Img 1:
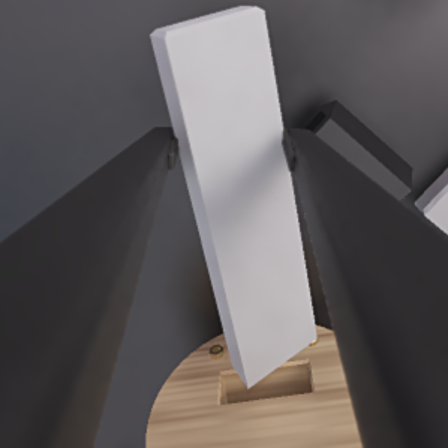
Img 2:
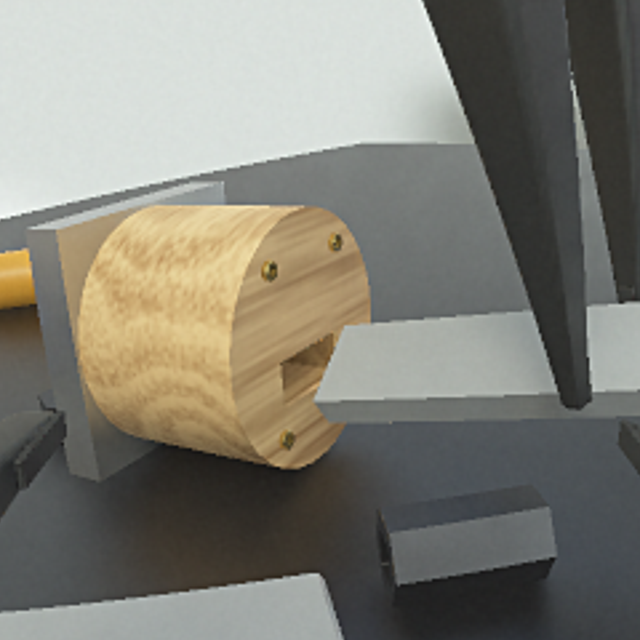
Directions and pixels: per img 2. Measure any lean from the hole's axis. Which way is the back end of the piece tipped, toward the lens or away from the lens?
Toward the lens
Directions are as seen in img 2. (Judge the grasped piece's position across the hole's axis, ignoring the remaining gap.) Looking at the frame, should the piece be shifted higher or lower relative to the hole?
Higher
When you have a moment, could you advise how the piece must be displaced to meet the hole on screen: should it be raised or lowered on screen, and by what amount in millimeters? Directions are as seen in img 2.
Raised, 0.9 mm
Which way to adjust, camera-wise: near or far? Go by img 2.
Far.
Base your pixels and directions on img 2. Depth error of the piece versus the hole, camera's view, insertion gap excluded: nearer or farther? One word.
nearer
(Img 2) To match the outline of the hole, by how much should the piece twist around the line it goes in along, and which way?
Clockwise, 31°.
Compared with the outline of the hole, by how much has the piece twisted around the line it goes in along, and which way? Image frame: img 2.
Anticlockwise, 31°.
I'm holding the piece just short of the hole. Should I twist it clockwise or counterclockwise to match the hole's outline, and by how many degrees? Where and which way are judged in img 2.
Clockwise, 31 degrees.
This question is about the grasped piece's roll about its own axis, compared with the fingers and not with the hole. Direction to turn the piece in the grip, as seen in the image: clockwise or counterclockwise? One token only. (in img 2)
clockwise
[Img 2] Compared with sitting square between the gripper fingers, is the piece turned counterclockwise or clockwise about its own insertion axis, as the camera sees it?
Counterclockwise
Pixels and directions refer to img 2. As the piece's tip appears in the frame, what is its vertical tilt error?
Tip tilted down
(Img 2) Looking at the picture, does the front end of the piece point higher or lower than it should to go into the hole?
lower
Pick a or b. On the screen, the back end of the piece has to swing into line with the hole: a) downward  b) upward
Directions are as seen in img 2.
a
